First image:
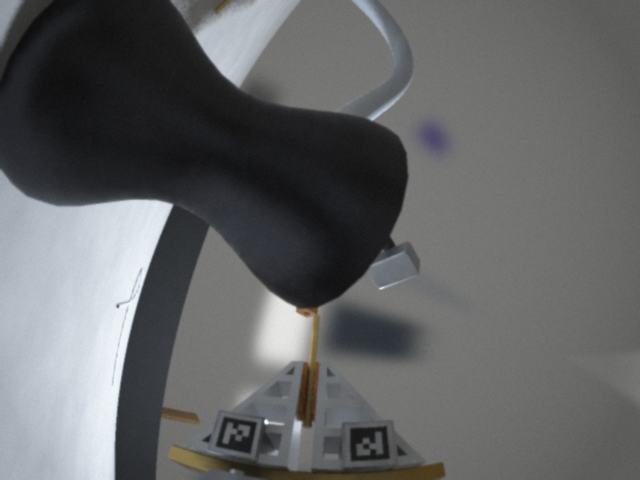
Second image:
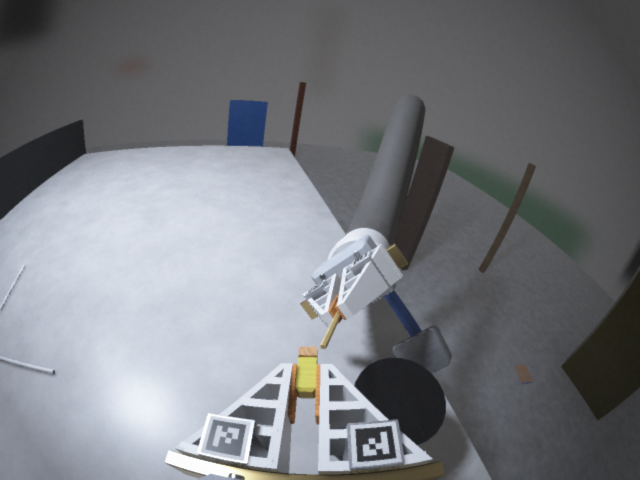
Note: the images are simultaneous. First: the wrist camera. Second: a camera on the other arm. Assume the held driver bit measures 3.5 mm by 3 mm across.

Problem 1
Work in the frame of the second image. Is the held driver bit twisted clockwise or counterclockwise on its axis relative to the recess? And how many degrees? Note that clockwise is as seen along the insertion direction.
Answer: Hard to tell from this view: somewhere between 35 degrees clockwise and 12 degrees counterclockwise. I'd look again from closer, or from another side.

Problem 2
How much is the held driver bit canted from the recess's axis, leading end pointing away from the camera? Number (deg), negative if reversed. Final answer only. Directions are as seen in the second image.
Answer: -15

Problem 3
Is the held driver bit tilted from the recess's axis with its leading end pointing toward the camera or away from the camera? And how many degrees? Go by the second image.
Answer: 15 degrees toward

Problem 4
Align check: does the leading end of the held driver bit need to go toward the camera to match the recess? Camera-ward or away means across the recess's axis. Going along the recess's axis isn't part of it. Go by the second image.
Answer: no

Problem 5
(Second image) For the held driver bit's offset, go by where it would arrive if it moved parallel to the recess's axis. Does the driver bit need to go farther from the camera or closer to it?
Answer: Farther from the camera, by 1 mm.

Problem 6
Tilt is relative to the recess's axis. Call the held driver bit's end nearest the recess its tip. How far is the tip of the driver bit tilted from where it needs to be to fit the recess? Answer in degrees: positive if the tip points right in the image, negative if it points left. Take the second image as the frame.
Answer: -15°

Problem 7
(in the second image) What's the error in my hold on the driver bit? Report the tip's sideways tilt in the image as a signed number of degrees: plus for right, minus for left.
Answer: -15°
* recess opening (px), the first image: (306, 313)
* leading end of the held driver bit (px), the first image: (316, 315)
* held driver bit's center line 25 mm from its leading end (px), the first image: (313, 352)
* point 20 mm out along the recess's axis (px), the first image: (303, 346)
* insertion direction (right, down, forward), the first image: [0.07, -0.76, 0.65]
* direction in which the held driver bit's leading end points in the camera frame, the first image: [0.05, -0.46, 0.89]
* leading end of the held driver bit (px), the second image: (323, 346)
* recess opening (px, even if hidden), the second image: (308, 352)
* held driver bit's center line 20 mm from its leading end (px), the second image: (332, 327)
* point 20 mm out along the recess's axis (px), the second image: (310, 323)
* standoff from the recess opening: 3 mm
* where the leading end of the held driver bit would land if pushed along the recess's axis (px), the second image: (323, 351)
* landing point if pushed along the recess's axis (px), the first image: (317, 311)

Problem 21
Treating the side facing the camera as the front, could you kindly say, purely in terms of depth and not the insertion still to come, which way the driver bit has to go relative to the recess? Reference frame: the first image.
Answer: Toward the back

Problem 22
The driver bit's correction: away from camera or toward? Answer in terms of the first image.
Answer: Away from the camera.
